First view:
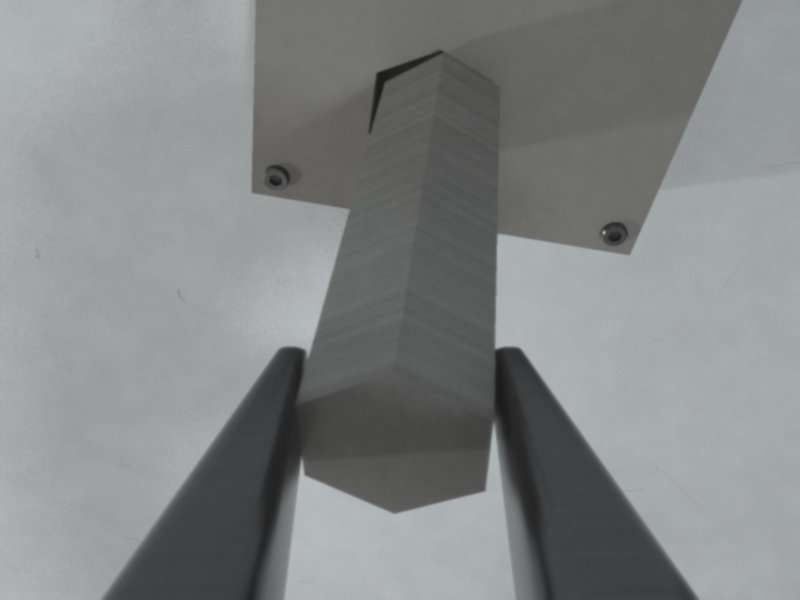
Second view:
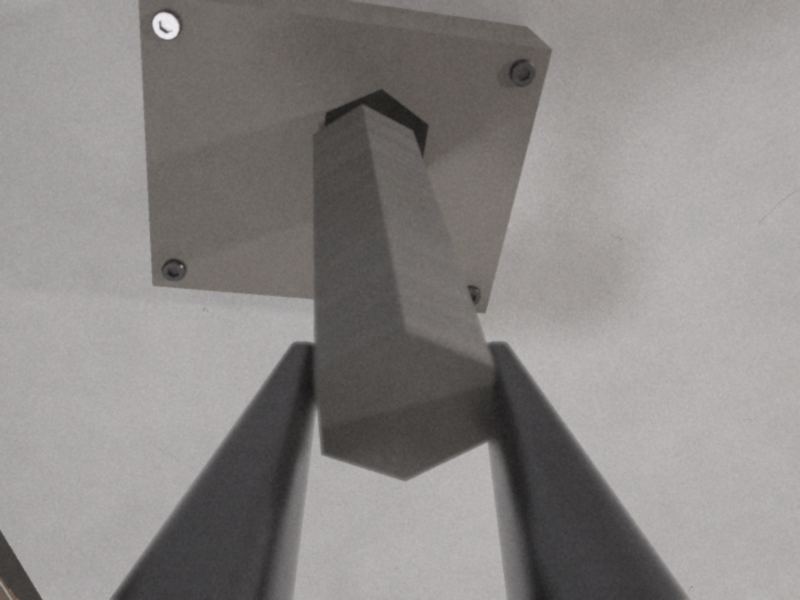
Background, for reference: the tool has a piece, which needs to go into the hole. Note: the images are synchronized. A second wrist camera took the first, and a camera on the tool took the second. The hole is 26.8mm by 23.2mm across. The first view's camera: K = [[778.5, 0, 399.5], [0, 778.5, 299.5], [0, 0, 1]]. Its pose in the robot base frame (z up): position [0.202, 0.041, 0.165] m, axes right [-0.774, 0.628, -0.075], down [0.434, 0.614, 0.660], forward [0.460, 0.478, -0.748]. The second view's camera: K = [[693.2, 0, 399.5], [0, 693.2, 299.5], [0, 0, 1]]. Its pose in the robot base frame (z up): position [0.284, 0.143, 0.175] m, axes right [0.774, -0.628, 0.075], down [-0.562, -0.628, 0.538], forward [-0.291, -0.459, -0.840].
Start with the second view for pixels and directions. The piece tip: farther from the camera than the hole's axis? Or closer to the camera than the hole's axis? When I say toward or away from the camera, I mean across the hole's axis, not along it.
farther
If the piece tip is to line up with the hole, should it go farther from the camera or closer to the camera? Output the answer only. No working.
closer
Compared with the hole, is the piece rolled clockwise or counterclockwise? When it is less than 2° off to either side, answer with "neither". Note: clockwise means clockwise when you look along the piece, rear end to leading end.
counterclockwise
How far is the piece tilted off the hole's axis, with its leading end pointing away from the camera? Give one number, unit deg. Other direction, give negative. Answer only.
-1
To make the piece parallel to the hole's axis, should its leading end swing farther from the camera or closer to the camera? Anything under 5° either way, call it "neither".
neither
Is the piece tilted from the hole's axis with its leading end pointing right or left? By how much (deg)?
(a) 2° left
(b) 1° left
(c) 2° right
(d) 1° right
a
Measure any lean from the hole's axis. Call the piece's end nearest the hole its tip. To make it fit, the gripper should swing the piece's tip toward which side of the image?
Right
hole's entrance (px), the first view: [429, 113]
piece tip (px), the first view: [441, 115]
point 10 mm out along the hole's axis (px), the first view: [427, 138]
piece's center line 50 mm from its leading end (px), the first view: [418, 274]
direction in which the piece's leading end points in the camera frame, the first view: [0.11, -0.64, 0.76]
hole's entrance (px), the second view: [374, 147]
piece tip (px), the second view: [364, 159]
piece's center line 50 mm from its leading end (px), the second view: [383, 276]
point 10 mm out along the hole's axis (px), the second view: [376, 163]
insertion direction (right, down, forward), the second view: [-0.07, -0.54, 0.84]
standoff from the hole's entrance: 3.5 mm
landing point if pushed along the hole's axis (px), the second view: [363, 154]
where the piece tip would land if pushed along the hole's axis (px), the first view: [441, 106]
